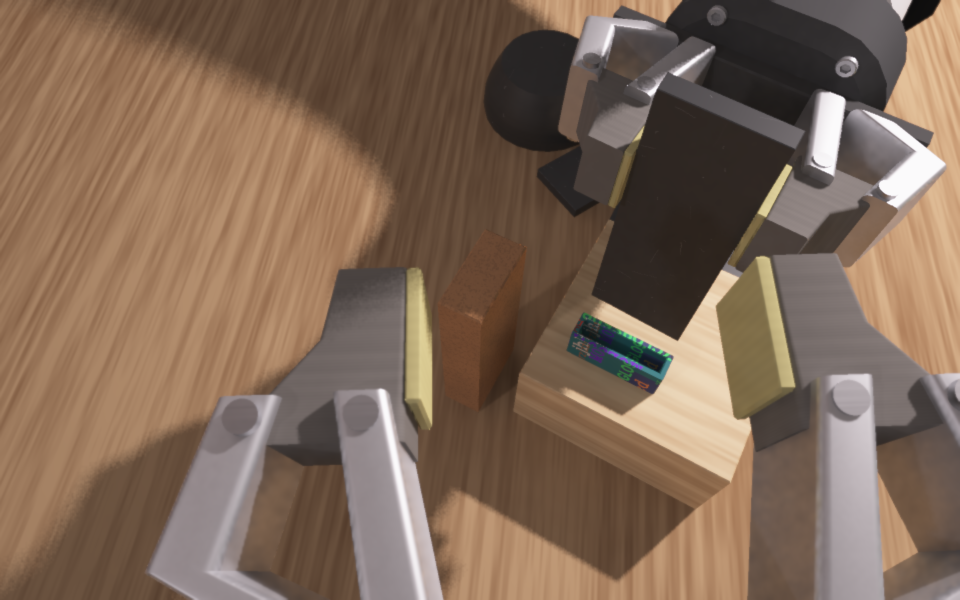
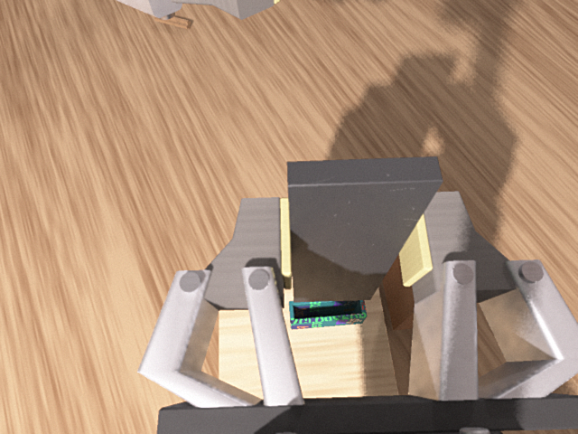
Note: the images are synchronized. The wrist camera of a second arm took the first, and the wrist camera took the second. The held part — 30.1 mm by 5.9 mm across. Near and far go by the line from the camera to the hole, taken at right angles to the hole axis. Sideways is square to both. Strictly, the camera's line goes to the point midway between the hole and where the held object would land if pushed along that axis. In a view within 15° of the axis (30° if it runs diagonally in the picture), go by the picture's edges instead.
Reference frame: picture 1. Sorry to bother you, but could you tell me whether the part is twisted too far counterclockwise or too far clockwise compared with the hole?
Clockwise
